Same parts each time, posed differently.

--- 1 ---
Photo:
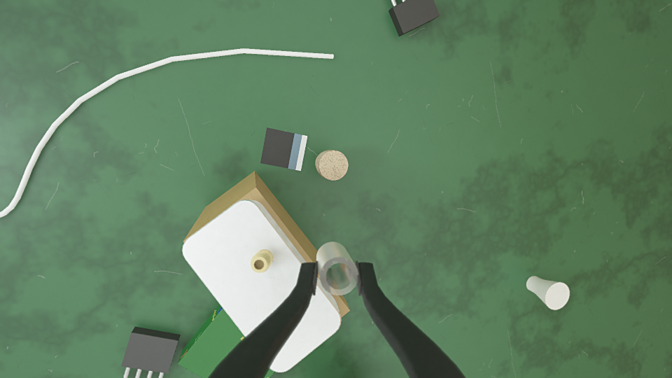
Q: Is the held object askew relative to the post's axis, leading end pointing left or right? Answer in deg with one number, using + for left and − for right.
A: 1
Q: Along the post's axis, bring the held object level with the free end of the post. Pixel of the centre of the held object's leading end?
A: (331, 255)

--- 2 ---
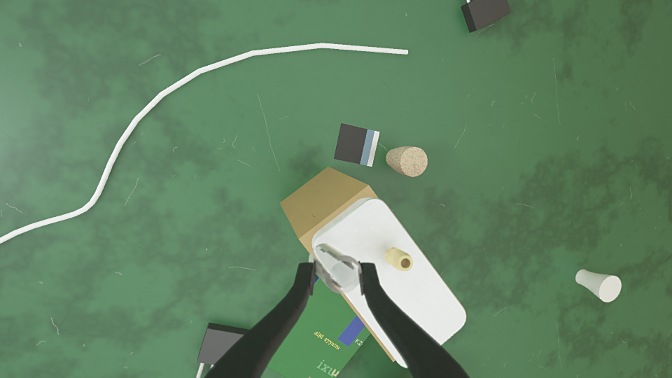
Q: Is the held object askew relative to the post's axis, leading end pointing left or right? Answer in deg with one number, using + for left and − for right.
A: 9
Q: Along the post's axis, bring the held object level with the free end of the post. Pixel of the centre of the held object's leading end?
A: (324, 258)

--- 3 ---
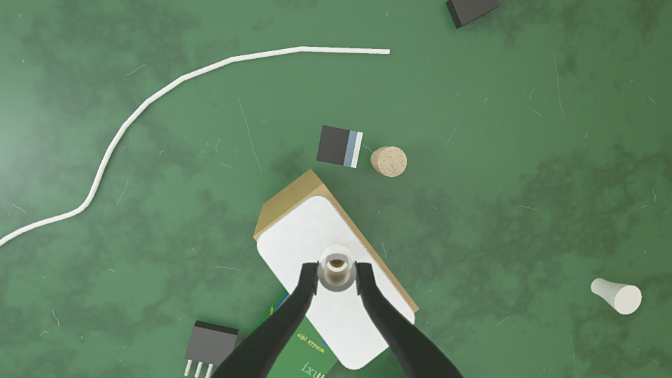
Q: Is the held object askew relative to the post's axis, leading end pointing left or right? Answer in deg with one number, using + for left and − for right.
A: 0
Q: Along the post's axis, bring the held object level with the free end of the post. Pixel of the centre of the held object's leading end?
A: (336, 259)
